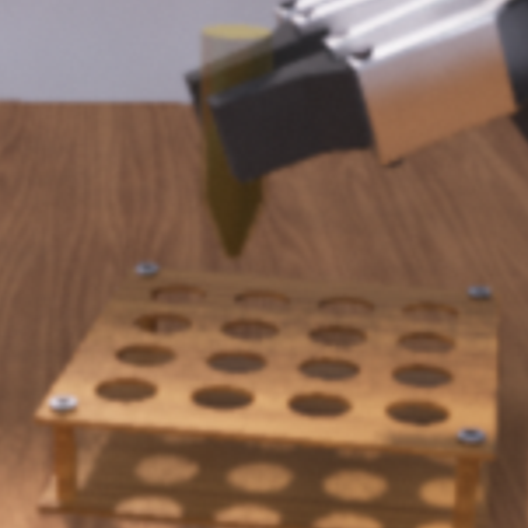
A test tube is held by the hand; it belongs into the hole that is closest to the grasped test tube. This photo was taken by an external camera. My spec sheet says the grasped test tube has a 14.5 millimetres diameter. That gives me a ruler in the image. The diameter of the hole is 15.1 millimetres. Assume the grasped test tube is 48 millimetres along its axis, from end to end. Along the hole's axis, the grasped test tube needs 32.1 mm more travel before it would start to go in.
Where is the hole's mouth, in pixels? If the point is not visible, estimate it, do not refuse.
[222, 397]
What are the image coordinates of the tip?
[233, 257]
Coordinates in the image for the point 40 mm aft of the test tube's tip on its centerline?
[236, 72]
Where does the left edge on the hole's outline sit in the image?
[189, 397]
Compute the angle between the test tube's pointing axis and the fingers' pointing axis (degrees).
71°
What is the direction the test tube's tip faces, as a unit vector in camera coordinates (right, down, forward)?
[-0.03, 0.88, 0.48]
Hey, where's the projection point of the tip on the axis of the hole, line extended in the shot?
[224, 261]
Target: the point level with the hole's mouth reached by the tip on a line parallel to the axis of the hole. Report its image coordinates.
[231, 393]
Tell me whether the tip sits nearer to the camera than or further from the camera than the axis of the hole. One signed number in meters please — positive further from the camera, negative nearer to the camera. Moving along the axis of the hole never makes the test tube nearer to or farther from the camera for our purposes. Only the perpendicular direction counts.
0.003
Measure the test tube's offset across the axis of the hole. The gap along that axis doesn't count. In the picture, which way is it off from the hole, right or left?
right
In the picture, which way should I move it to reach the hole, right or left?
left
